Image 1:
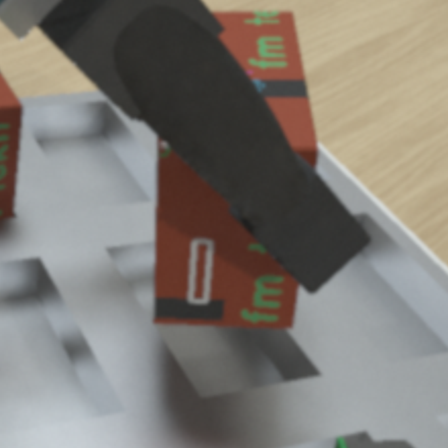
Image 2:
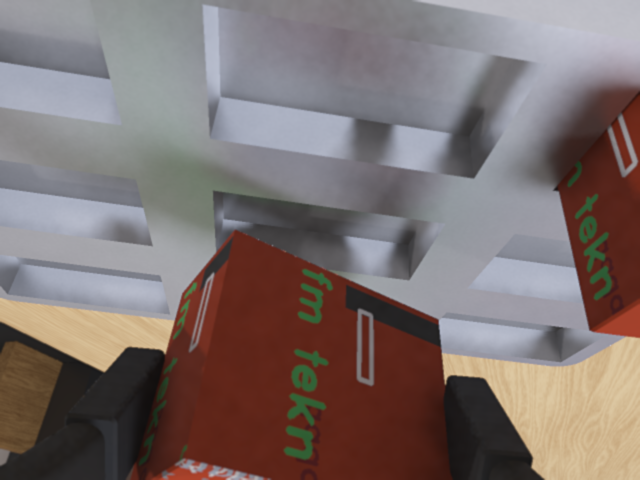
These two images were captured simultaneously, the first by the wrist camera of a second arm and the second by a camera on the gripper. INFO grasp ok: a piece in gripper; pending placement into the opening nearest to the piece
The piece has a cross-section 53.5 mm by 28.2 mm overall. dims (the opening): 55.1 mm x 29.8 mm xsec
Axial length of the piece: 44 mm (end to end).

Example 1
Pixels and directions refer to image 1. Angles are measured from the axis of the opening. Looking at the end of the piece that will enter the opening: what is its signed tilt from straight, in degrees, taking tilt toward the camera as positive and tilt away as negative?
-5°

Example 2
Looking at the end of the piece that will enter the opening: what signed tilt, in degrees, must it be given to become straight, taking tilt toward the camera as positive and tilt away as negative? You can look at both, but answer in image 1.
5°

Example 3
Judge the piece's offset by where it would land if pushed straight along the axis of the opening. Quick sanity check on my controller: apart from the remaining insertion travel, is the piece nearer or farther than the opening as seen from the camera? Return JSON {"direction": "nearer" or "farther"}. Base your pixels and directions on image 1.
{"direction": "nearer"}

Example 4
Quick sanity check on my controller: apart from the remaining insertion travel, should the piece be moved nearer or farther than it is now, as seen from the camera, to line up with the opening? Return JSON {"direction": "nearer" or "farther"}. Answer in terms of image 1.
{"direction": "farther"}

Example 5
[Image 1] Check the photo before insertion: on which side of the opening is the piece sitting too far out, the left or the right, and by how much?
The left, 1 mm

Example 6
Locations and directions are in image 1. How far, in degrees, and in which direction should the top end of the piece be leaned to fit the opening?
6° to the right

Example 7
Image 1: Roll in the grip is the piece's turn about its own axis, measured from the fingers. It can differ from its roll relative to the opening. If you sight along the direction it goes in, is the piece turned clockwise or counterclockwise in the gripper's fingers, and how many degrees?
Clockwise, 30 degrees

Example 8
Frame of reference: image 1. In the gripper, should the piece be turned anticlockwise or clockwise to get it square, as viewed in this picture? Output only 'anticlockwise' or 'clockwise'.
anticlockwise

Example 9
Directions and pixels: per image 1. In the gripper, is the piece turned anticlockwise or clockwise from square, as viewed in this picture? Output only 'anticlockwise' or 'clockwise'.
clockwise

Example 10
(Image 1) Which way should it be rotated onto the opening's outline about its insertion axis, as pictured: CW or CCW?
CCW

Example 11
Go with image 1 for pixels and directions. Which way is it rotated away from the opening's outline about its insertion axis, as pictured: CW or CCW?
CW
